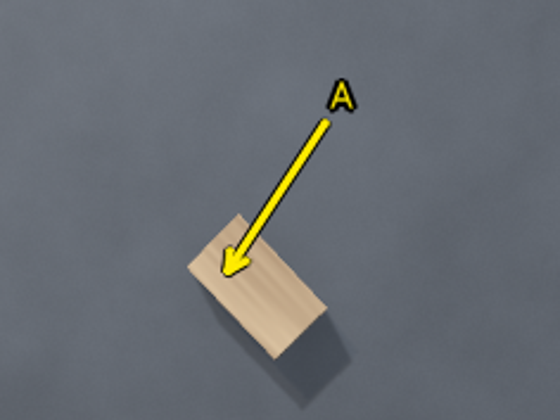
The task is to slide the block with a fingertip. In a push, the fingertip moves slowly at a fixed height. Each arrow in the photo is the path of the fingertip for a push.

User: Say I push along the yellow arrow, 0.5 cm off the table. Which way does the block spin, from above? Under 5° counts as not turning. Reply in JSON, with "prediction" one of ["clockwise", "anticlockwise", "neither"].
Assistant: {"prediction": "anticlockwise"}
